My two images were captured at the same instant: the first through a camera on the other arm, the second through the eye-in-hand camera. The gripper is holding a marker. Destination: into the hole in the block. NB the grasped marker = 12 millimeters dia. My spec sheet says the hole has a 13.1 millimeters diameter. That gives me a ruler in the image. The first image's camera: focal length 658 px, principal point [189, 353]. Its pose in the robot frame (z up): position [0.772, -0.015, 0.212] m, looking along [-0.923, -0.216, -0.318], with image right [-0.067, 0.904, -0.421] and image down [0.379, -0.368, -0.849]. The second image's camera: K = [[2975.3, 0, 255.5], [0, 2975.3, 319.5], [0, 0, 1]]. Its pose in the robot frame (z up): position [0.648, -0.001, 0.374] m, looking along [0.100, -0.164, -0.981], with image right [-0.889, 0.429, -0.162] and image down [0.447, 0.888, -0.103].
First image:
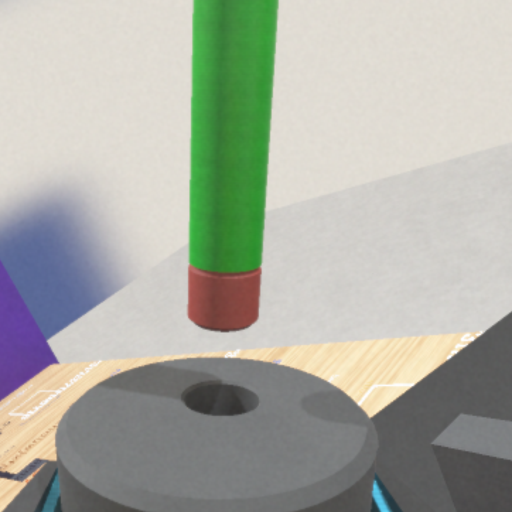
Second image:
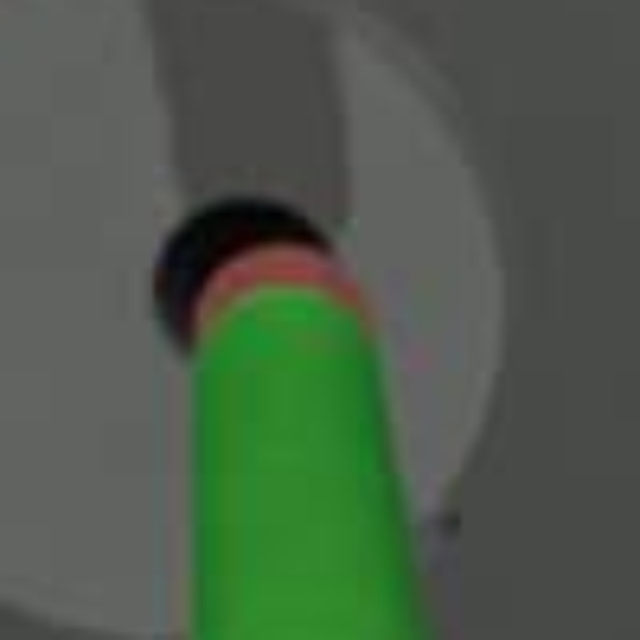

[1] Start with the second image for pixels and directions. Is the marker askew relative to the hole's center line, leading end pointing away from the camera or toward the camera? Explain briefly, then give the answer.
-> Leading end at [283, 327]
30 mm back along its center line: [296, 492]
If it were straight, that would be at [303, 473]
The difference has a component of 18.3 px away from the camera
At about 16.56 px/mm, that's 18.3 / 16.56 = 1.1 mm
Its back end leans asin(1.1 / 30) = 2° that way, so its leading end points toward the camera
So: toward
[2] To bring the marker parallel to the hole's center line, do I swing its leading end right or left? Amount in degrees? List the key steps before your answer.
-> Leading end at [283, 327]
30 mm back along its center line: [296, 492]
If it were straight, that would be at [303, 473]
The difference has a component of 9.0 px left
At about 17.51 px/mm, that's 9.0 / 17.51 = 0.5 mm
Its back end leans asin(0.5 / 30) = 1° that way, so its leading end points right
So: left, 1°
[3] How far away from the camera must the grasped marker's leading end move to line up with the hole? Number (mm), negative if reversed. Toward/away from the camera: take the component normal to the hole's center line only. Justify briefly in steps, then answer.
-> The second image: leading end at [283, 327], hole at [246, 291]
The first image: leading end at [222, 321], hole at [221, 397]
Let g be the gap along the axis, d the offset away from the second image's camera, and s the offset to the right in the second image
s ≈ 2.2 mm
In the second image it looks 2.7 mm out along the axis: 0.27 g + 0.96 d - 0.02 s = 2.7
In the first image it looks 12.8 mm out along the axis: 0.9 g - 0.16 d + 0.41 s = 12.8
Solving: g = 13.1 mm, d = -0.8 mm
So: 0.8
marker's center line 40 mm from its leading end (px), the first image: [233, 62]
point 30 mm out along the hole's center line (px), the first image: [223, 224]
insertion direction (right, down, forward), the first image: [0.01, 0.93, 0.38]
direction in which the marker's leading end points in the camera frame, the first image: [-0.02, 0.91, 0.41]
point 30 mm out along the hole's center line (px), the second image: [259, 420]
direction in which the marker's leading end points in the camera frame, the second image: [-0.02, -0.31, 0.95]
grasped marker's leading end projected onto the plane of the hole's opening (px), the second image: [276, 276]
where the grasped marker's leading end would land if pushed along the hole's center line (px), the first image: [221, 391]
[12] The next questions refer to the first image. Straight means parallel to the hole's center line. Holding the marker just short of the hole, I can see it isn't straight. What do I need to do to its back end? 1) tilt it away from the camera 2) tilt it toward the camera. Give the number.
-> 1
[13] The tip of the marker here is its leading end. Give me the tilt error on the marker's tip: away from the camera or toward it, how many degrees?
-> Away from the camera, 2°
